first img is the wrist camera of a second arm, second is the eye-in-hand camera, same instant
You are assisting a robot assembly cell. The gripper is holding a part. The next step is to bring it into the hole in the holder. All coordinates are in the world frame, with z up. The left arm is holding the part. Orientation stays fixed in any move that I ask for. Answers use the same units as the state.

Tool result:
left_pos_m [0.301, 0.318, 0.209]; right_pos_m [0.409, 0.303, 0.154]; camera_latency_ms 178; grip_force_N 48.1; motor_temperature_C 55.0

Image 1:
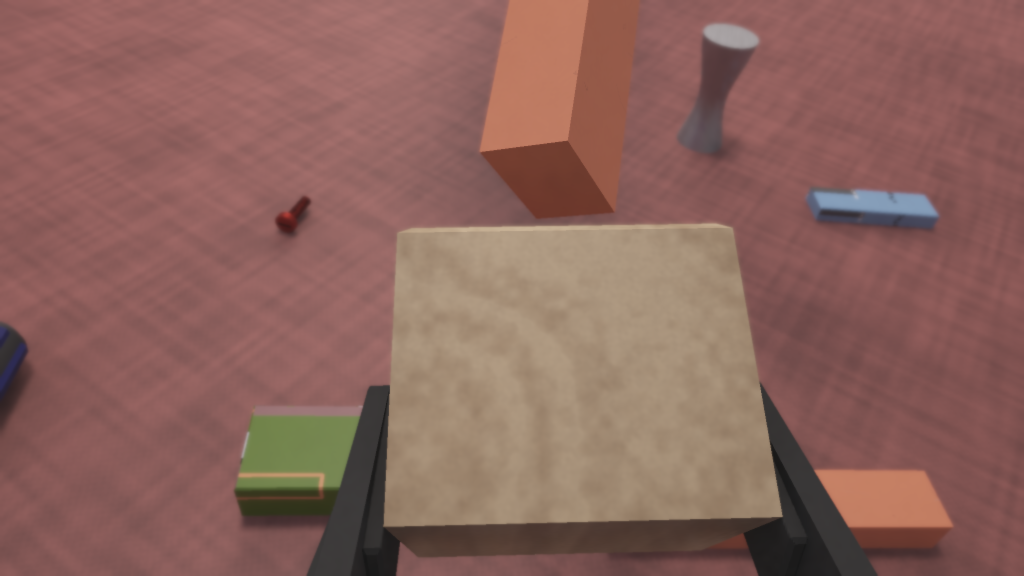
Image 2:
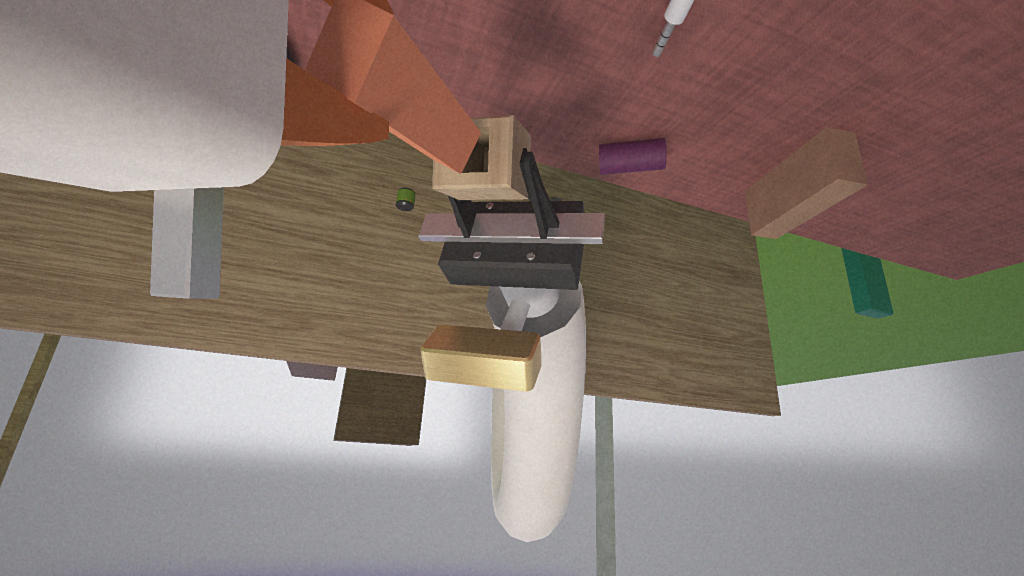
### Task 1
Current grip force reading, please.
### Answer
48.1 N
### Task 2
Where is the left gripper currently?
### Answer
[0.301, 0.318, 0.209]
